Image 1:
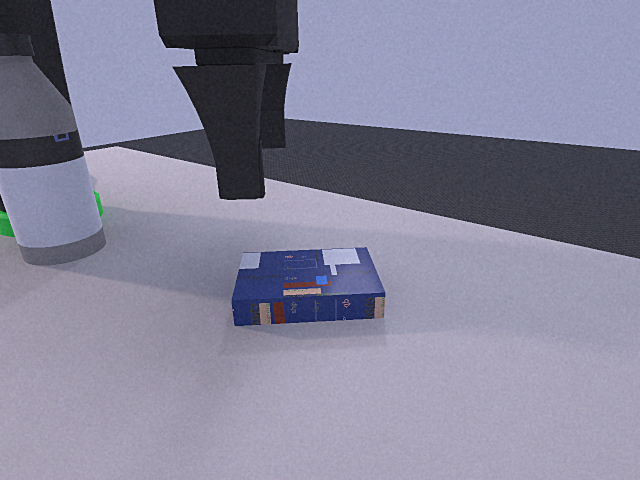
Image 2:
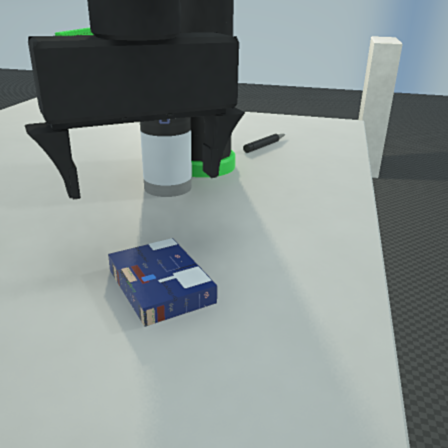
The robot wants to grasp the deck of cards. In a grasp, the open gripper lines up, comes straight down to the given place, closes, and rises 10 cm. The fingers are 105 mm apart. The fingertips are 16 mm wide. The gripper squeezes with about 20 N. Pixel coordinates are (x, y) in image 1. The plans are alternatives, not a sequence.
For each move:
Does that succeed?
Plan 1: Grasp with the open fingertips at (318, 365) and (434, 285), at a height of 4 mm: No
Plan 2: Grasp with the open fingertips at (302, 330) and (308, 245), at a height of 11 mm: Yes
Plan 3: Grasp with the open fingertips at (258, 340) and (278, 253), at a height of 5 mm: Yes
